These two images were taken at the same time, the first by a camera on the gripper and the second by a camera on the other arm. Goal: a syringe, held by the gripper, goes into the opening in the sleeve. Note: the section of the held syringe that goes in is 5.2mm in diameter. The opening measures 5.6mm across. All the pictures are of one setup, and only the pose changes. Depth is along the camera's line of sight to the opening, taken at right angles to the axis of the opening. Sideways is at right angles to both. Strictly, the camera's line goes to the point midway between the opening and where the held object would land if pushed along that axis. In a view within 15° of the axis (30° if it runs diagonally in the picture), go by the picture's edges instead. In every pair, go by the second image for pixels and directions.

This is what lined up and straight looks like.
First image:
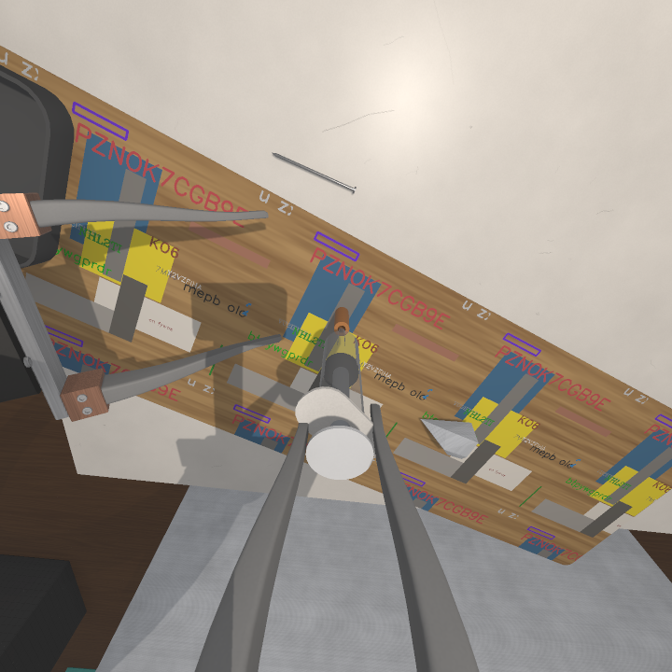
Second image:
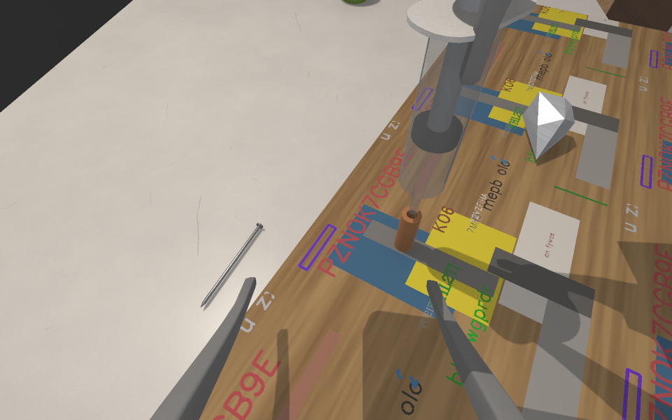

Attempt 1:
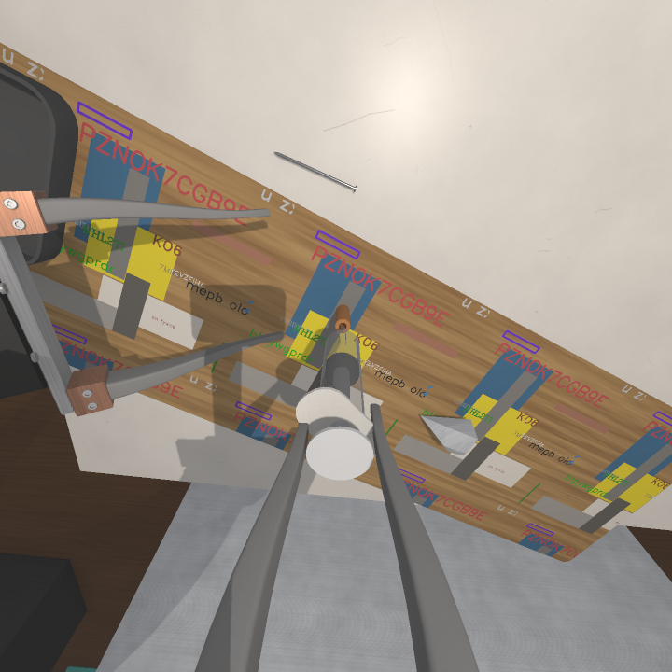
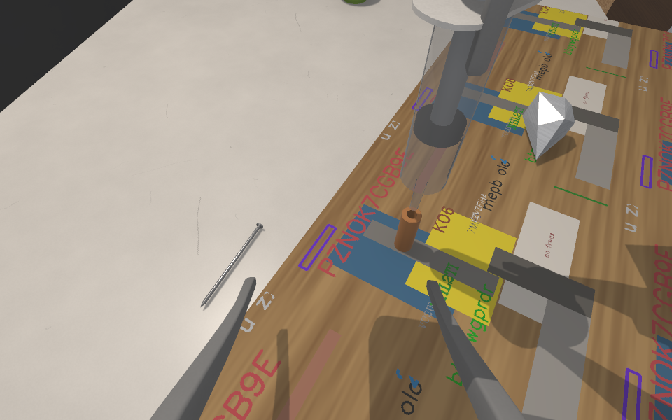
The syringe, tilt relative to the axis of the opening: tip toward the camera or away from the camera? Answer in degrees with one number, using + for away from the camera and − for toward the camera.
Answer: 0
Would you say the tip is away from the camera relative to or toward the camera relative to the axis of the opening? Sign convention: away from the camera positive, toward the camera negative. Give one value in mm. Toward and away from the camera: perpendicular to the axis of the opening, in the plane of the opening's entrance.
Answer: 0.0
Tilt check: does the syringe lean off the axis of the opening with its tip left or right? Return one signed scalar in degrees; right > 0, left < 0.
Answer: -1
